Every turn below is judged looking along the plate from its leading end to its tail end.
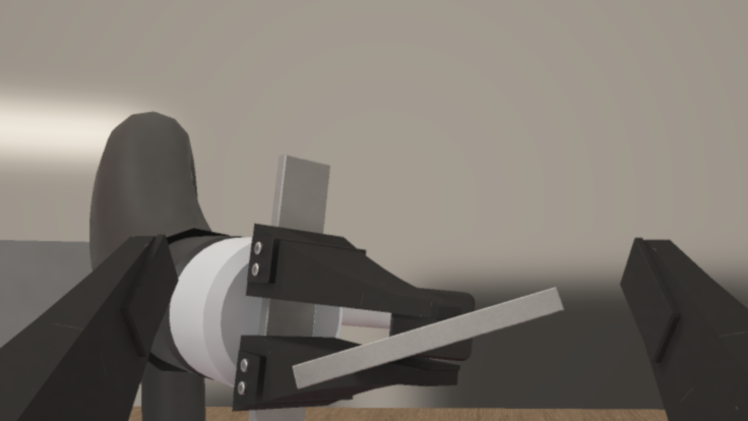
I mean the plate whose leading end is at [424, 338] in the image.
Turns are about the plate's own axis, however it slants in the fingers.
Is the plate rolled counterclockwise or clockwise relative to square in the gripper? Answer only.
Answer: Counterclockwise
